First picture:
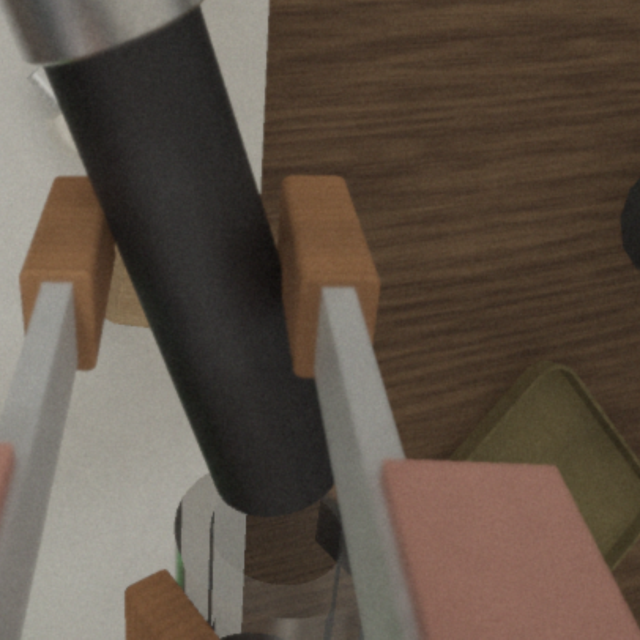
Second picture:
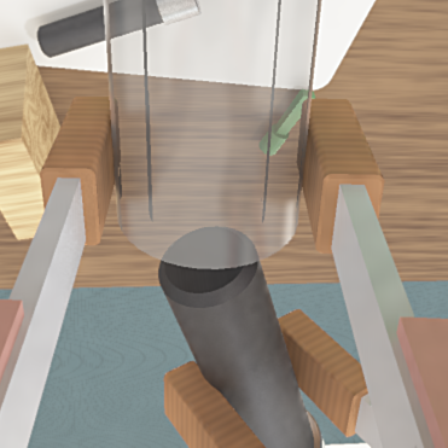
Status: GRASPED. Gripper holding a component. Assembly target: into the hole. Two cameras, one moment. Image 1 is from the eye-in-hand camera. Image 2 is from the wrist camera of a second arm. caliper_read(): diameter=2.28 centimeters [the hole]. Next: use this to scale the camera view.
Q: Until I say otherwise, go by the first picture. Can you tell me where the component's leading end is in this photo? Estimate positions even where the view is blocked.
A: x=279, y=474

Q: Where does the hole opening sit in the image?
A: x=276, y=530

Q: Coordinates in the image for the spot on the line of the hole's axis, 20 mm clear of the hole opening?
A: x=282, y=443

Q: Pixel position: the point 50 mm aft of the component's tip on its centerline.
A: x=188, y=223

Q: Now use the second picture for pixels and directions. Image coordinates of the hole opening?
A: x=206, y=209

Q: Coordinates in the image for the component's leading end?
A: x=204, y=258

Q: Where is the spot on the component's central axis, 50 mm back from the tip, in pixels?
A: x=253, y=384

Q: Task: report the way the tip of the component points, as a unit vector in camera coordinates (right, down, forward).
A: [-0.31, -0.74, -0.60]

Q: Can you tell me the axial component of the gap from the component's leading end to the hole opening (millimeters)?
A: 12.8 mm

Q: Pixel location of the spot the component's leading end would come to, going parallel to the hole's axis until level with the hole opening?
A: x=205, y=208

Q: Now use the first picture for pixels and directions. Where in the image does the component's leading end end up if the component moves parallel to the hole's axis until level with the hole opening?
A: x=275, y=529

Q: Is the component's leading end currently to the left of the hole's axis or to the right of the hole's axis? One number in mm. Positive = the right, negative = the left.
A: -0.1

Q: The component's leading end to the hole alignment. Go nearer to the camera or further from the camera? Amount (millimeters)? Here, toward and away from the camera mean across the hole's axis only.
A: nearer, 0.3 mm

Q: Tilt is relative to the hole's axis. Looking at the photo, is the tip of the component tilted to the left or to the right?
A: To the right.

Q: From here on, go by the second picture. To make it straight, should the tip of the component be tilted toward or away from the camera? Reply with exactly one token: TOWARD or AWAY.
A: AWAY
